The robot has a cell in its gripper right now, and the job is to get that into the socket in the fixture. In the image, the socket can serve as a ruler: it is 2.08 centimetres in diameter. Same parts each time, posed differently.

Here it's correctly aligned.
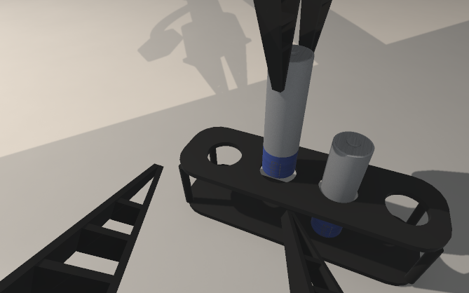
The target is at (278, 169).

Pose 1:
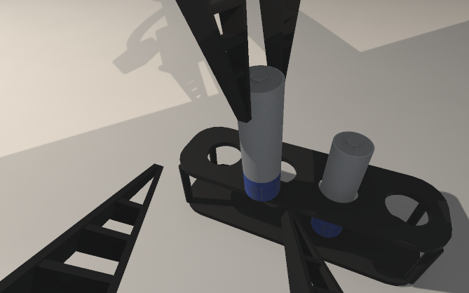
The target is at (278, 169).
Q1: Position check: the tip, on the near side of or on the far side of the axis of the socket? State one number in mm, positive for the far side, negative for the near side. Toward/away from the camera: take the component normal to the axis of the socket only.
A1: -15.0
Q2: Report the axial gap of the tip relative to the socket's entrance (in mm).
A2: 1.0

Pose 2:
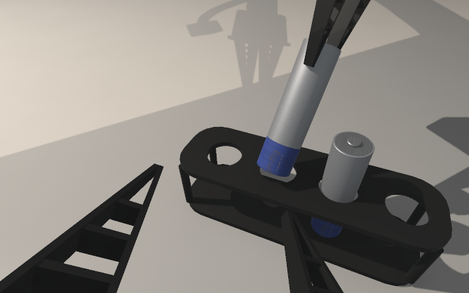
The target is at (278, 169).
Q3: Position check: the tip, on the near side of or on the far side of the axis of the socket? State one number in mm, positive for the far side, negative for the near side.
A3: -7.1
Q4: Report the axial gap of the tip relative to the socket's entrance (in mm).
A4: 6.9

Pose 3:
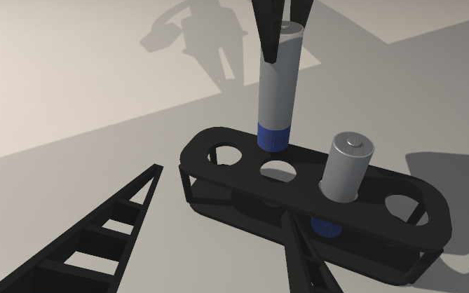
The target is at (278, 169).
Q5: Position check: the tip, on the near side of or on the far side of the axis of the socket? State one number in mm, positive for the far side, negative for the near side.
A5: 14.9
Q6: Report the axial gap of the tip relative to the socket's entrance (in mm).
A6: 6.7

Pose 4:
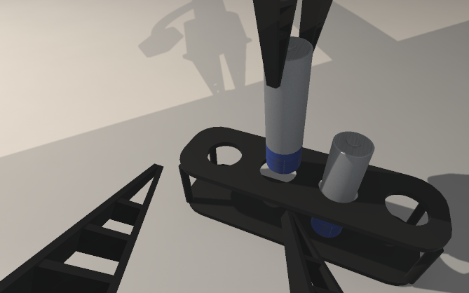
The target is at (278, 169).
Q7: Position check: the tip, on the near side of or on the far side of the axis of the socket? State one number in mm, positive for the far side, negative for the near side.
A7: -1.0
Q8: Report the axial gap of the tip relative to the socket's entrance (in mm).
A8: 7.7

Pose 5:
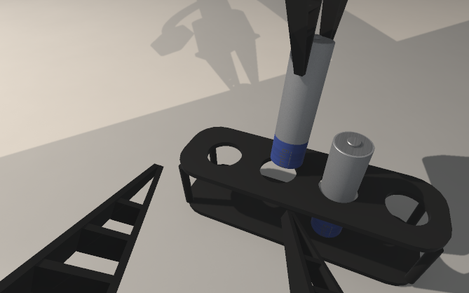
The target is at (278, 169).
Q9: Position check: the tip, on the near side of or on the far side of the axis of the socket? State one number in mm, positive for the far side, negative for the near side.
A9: 4.8
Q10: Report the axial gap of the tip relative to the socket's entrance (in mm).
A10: 3.7
